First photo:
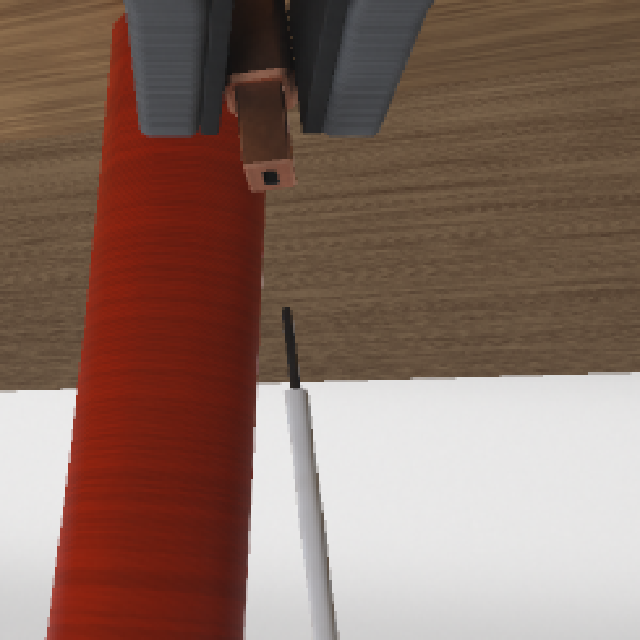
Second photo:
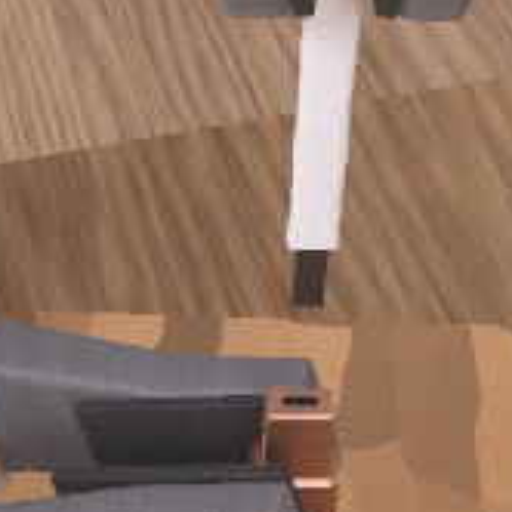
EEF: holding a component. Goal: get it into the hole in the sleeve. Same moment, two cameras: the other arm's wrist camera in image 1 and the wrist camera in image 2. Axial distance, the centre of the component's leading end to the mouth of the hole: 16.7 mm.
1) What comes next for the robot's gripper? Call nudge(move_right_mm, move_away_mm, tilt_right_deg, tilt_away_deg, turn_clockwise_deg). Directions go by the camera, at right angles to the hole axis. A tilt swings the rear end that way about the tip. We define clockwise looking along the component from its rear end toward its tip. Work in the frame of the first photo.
nudge(0.0, 0.1, 0, 0, 0)
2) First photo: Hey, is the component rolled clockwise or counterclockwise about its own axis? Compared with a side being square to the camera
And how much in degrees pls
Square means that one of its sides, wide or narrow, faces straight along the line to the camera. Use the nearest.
Hard to tell from this view: somewhere between 3° clockwise and 33° counterclockwise. I'd look again from closer, or from another side.
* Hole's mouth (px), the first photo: [270, 177]
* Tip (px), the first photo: [286, 311]
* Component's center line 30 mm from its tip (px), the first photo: [318, 581]
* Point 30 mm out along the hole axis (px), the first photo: [300, 426]
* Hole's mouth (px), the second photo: [300, 401]
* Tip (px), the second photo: [307, 303]
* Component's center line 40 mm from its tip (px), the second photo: [330, 28]
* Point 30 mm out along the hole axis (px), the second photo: [315, 220]
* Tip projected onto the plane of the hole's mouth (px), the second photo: [299, 401]
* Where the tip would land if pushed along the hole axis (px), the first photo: [270, 177]
